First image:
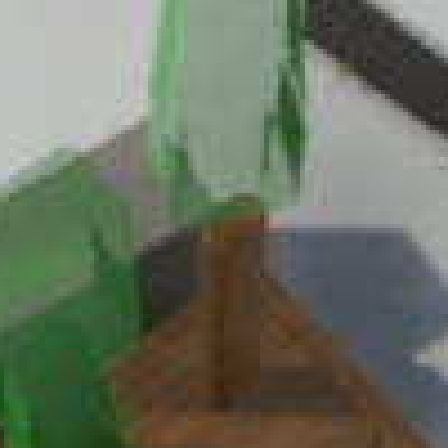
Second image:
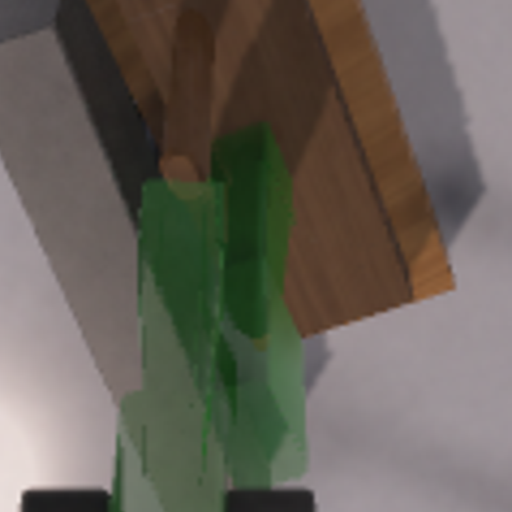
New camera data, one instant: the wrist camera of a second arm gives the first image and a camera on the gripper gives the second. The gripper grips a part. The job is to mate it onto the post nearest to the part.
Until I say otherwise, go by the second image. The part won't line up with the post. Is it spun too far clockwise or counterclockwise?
It's spun 24° too far clockwise.

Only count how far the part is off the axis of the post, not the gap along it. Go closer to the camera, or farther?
Closer.
